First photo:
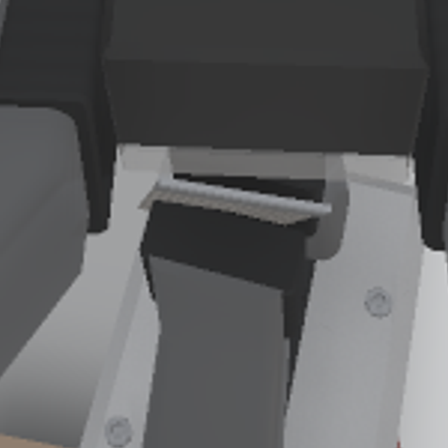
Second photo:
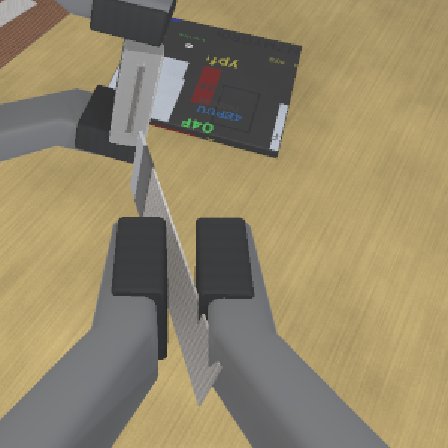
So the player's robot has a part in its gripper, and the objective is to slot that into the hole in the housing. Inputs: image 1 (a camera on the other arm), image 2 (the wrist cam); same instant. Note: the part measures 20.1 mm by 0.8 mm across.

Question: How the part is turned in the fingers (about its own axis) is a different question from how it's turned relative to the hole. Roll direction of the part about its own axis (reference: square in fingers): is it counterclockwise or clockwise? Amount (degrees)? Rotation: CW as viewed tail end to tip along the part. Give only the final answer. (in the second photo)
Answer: 10° clockwise

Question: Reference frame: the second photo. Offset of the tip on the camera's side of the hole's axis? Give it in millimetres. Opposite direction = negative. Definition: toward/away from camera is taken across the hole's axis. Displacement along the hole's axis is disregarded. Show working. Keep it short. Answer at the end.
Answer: The second photo: tip at (135, 160), hole at (134, 101)
The first photo: tip at (245, 194), hole at (262, 133)
Let g be the gap along the axis, d the offset away from the second photo's camera, and s the offset to the right in the second photo
s ≈ 1.4 mm
In the second photo it looks 13.0 mm out along the axis: 0.6 g + 0.8 d - 0.01 s = 13.0
In the first photo it looks -2.0 mm across the axis (right is positive): -1.0 d + 0.1 s = -2.0
Solving: g = 18.8 mm, d = 2.1 mm
Answer: -2.1

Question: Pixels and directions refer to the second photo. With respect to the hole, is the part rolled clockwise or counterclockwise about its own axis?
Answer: counterclockwise

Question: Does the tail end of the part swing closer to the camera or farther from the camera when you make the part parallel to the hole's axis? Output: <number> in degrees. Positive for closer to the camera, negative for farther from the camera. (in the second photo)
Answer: +11

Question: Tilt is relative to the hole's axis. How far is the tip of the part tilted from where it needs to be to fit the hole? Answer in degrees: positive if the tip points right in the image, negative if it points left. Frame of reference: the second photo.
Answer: -18°

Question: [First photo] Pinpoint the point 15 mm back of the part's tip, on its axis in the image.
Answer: (229, 203)

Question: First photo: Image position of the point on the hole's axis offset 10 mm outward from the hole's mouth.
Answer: (262, 175)

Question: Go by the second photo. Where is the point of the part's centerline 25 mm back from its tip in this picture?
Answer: (167, 258)

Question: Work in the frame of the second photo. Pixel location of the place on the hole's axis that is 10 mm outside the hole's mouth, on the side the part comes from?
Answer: (132, 127)

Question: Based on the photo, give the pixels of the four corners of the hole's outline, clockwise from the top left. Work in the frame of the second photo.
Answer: (138, 66), (144, 67), (131, 134), (125, 133)

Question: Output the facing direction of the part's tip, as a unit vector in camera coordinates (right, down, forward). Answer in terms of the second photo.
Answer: [-0.21, -0.75, 0.62]

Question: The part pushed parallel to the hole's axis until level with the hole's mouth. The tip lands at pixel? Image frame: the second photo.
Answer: (139, 109)

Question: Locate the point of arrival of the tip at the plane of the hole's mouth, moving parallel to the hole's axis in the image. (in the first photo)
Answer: (243, 119)

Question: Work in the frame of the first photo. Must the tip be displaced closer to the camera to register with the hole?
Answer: yes

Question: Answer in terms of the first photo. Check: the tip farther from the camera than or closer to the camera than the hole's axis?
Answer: farther
